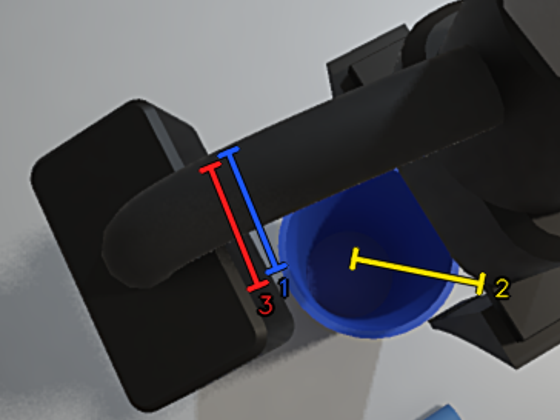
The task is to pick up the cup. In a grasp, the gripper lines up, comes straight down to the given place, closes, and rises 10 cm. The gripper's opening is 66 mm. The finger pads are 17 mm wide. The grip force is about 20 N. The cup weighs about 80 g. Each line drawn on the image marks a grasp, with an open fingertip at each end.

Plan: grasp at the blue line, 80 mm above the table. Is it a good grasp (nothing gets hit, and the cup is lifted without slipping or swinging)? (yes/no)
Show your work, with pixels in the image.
Open fingertips: (228, 152) and (276, 268)
Way in: a finger hits the cup at (280, 261).
Answer: no
